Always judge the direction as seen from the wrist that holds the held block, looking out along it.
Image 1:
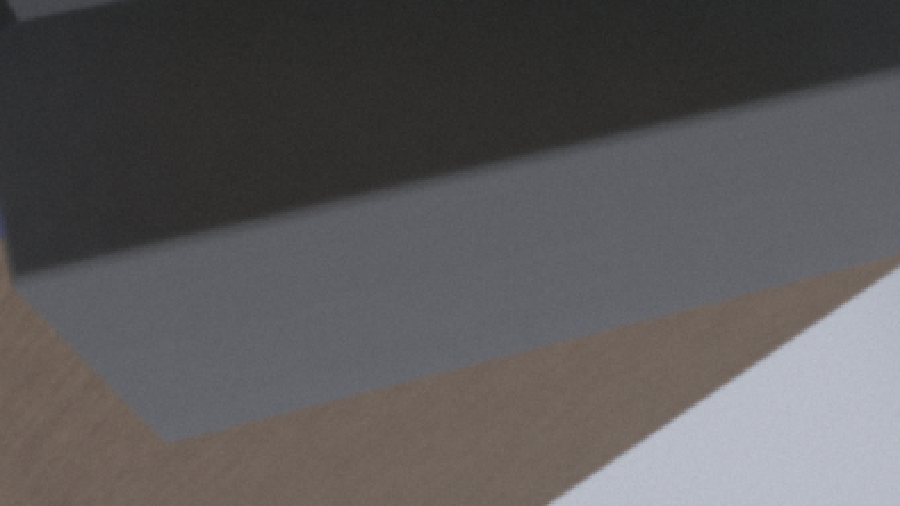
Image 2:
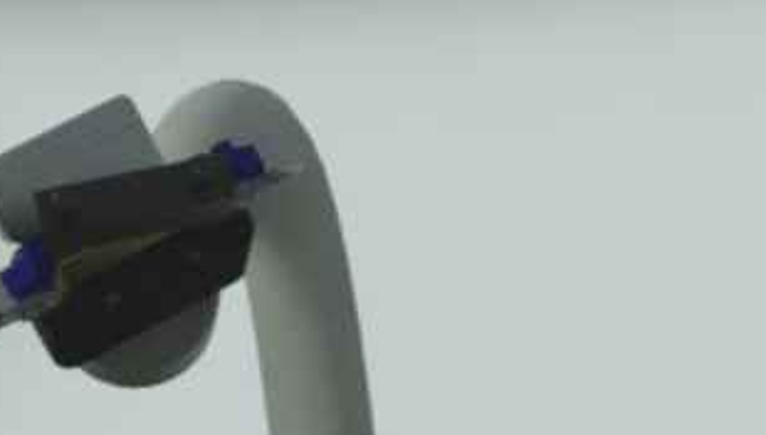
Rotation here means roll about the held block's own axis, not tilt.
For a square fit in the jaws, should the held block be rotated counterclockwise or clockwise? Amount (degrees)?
clockwise, 16 degrees
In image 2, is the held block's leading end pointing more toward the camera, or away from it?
toward
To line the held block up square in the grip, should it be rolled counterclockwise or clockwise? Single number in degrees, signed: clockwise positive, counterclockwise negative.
16
